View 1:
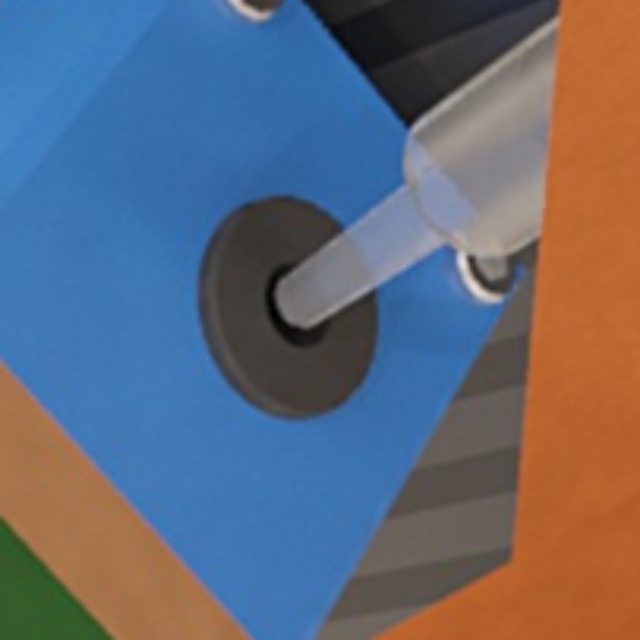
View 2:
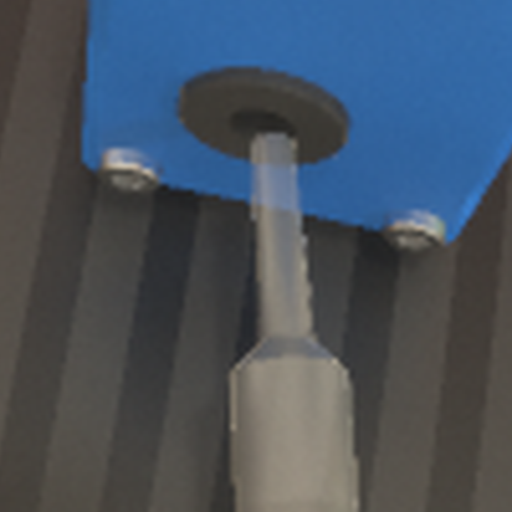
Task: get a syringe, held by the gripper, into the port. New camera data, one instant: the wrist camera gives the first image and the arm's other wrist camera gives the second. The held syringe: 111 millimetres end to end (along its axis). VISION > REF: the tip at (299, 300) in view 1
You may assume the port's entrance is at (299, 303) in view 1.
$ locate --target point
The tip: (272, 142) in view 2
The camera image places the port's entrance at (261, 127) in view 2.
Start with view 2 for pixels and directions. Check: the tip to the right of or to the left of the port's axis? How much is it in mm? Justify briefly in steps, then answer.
Tip at (272, 142), port at (261, 127)
Gap along the axis ≈ 2.1 mm
Pushed straight in, it lands at (275, 122)
Its miss has a component of 12.8 px to the right
Scale that way ≈ 10.79 px/mm
Offset = 12.8 / 10.79 = 1.2 mm
So: 1.2 mm right
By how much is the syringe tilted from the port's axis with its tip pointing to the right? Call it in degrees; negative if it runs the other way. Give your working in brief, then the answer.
Tip at (272, 142)
30 mm back along its center line: (293, 451)
If it were straight, that would be at (219, 443)
The difference has a component of 74.2 px to the right
At about 11.49 px/mm, that's 74.2 / 11.49 = 6.5 mm
Its back end leans asin(6.5 / 30) = 13° that way, so its tip points to the left
So: -13
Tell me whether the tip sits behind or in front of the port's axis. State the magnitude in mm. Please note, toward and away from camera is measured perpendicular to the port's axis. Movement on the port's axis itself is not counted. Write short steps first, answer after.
View 2: tip at (272, 142), port at (261, 127)
View 1: tip at (299, 300), port at (299, 303)
Let g be the gap along the axis, d the offset away from view 2's camera, and s the offset to the right in view 2
s ≈ 1.2 mm
In view 2 it looks 1.2 mm out along the axis: 0.88 g + 0.47 d = 1.2
In view 1 it looks -0.2 mm across the axis (down is positive): -0.58 d - 0.81 s = -0.2
Solving: g = 2.1 mm, d = -1.3 mm
So: 1.3 mm in front
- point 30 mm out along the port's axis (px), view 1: (593, 216)
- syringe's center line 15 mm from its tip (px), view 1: (408, 225)
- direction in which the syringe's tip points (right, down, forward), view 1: [-0.52, 0.48, 0.71]
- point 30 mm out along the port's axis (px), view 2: (209, 423)
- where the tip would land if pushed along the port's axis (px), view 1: (281, 306)
